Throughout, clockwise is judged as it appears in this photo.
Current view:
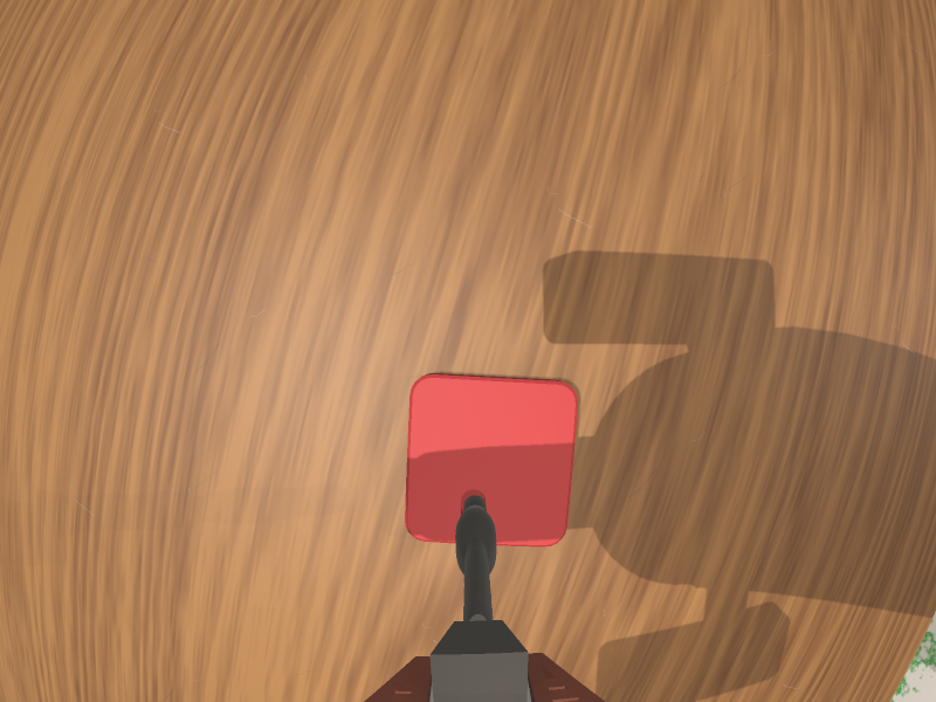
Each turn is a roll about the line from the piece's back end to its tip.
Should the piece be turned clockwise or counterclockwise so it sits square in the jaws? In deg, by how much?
0°
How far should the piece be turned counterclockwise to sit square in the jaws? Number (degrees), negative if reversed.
0
